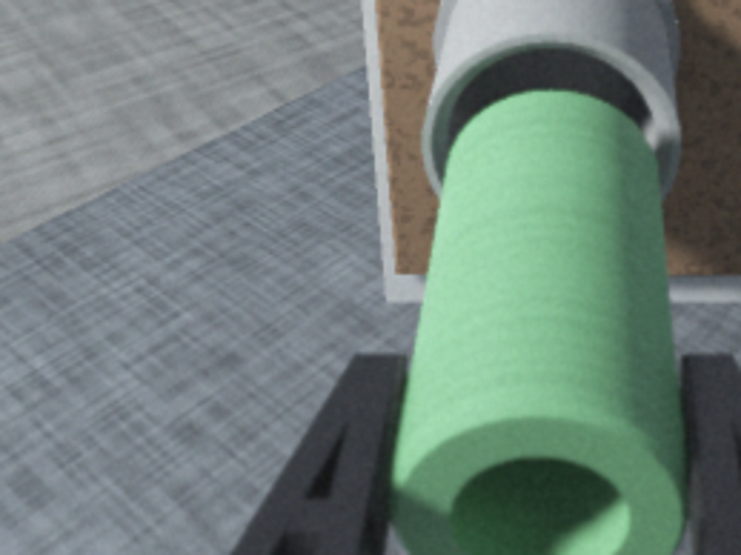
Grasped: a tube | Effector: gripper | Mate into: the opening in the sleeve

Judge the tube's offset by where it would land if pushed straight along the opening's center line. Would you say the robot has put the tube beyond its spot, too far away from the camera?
Yes
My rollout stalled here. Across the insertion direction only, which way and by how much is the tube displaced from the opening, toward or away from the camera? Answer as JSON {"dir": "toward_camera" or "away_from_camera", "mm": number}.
{"dir": "away_from_camera", "mm": 2.4}
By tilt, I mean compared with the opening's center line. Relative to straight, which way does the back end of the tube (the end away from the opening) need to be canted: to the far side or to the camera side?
Camera side
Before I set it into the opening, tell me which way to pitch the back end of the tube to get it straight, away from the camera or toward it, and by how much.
Toward the camera by 3°
